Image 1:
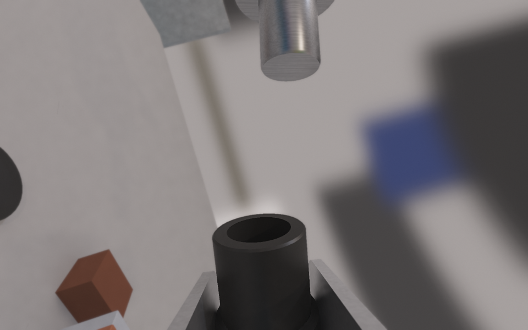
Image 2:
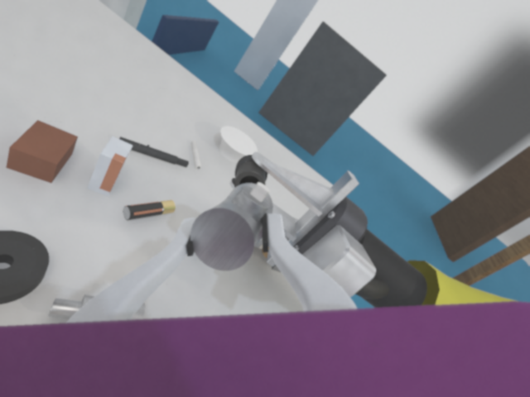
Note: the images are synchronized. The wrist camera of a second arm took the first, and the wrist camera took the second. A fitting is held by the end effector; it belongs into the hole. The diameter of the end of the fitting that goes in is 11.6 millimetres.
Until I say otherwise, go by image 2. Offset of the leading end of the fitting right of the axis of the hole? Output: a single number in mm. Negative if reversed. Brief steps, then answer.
Leading end at (256, 197), hole at (249, 185)
Gap along the axis ≈ 31.2 mm
Pushed straight in, it lands at (258, 174)
Its miss has a component of 7.2 px right
Scale that way ≈ 1.65 px/mm
Offset = 7.2 / 1.65 = 4.4 mm
Answer: 4.4
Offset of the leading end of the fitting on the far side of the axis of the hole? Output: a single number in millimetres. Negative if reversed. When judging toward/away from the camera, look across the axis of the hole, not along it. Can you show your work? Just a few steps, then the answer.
Image 2: leading end at (256, 197), hole at (249, 185)
Image 1: leading end at (290, 68), hole at (258, 228)
Let g be the gap along the axis, d the offset away from image 2's camera, and s the offset to the right in image 2
s ≈ 4.4 mm
In image 2 it looks 5.7 mm out along the axis: 0.42 g + 0.91 d - 0.03 s = 5.7
In image 1 it looks 29.3 mm out along the axis: 0.93 g - 0.21 d - 0.31 s = 29.3
Solving: g = 31.2 mm, d = -8.0 mm
Answer: -8.0
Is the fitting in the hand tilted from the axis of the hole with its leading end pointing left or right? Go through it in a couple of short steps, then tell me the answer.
Leading end at (256, 197)
50 mm back along its center line: (228, 232)
If it were straight, that would be at (253, 261)
The difference has a component of 27.3 px left
At about 2.87 px/mm, that's 27.3 / 2.87 = 9.5 mm
Its back end leans asin(9.5 / 50) = 11° that way, so its leading end points right
Answer: right
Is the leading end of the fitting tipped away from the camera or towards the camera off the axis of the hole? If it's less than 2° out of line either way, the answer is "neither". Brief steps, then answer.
Leading end at (256, 197)
50 mm back along its center line: (228, 232)
If it were straight, that would be at (253, 261)
The difference has a component of 24.2 px towards the camera
At about 2.35 px/mm, that's 24.2 / 2.35 = 10.3 mm
Its back end leans asin(10.3 / 50) = 12° that way, so its leading end points away from the camera
Answer: away
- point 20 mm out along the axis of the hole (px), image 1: (249, 131)
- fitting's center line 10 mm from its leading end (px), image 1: (288, 21)
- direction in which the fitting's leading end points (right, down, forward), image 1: [0.04, 0.99, -0.13]
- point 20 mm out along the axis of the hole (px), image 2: (248, 200)
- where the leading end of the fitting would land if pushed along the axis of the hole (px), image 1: (301, 222)
